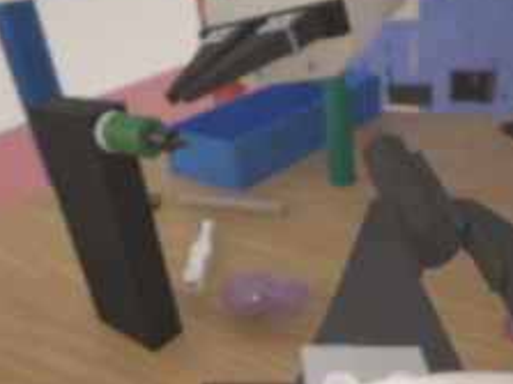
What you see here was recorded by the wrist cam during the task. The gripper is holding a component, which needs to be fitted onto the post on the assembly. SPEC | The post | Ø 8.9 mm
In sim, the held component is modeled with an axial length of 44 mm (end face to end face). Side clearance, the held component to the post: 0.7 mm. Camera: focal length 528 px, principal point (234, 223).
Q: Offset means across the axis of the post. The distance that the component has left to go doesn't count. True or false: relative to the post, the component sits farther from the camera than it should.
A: True

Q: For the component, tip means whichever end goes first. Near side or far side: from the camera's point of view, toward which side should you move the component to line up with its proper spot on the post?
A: Near side

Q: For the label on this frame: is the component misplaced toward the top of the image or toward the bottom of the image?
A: Top

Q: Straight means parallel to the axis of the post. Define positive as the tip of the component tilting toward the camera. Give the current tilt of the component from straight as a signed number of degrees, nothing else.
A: -44

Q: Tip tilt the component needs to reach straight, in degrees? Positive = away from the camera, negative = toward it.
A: -44°

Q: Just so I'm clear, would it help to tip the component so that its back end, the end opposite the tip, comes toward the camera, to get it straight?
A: No

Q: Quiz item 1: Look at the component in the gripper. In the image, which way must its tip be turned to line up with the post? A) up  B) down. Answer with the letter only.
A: B

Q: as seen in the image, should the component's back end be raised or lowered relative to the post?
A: it should be raised.
